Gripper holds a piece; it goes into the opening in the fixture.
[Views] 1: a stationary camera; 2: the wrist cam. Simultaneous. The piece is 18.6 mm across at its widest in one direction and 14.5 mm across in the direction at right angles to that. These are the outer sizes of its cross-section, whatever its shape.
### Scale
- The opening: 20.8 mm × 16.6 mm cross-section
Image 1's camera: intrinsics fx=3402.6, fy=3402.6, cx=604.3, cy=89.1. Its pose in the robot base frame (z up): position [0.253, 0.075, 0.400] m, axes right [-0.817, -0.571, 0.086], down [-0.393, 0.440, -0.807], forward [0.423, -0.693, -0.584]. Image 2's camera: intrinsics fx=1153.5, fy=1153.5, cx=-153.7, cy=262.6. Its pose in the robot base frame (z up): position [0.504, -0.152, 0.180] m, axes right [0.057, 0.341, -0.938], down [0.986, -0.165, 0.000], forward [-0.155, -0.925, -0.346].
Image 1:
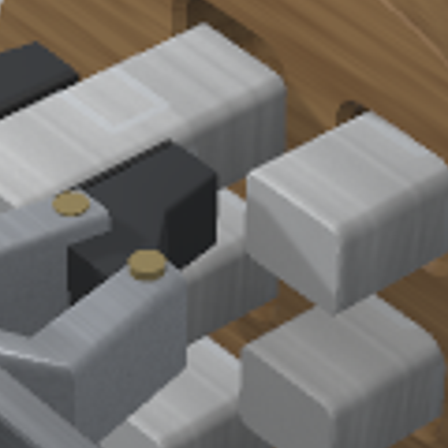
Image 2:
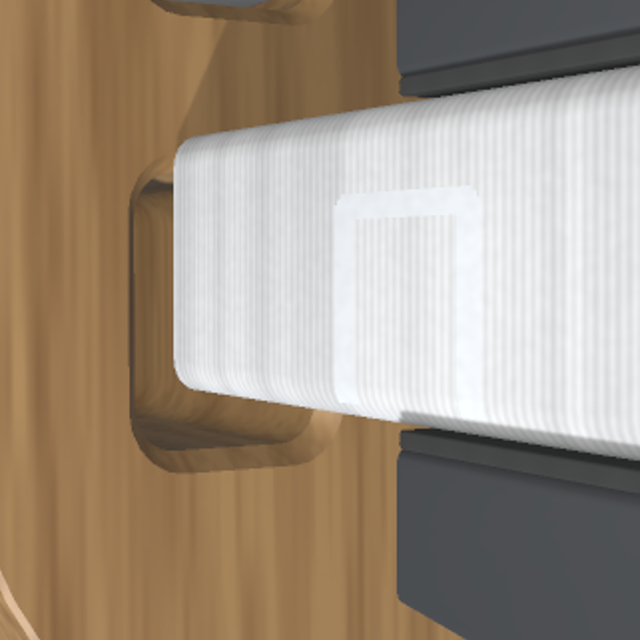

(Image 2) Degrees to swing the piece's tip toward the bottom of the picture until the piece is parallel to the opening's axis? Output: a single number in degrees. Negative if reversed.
1

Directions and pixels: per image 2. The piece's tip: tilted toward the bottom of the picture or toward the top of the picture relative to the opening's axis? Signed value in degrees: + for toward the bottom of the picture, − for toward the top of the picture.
-1

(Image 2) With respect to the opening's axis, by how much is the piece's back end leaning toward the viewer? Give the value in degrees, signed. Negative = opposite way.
-1

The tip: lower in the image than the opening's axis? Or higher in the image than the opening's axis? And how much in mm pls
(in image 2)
Higher, 4 mm

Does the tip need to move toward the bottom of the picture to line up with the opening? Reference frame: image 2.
Yes

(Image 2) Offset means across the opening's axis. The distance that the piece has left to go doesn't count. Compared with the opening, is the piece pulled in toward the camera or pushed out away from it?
Pushed out

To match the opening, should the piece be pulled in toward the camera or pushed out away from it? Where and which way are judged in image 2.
Pulled in
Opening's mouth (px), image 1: (227, 73)
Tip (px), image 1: (243, 90)
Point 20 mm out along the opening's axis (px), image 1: (114, 128)
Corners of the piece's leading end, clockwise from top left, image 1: (201, 21), (286, 80), (284, 160), (200, 100)
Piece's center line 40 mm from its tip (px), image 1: (9, 206)
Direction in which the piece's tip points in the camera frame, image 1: [0.70, -0.38, 0.61]
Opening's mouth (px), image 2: (240, 311)
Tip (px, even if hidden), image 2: (250, 263)
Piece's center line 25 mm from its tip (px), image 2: (563, 263)
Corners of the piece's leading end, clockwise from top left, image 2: (175, 140), (322, 147), (322, 378), (175, 385)
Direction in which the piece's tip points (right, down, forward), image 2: [-0.36, 0.00, 0.93]
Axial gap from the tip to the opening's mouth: 0 mm
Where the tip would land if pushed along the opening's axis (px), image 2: (248, 263)
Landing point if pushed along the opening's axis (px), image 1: (244, 89)

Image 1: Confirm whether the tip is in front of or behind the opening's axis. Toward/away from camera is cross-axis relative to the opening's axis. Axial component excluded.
In front

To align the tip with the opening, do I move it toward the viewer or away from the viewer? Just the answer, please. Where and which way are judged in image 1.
Away
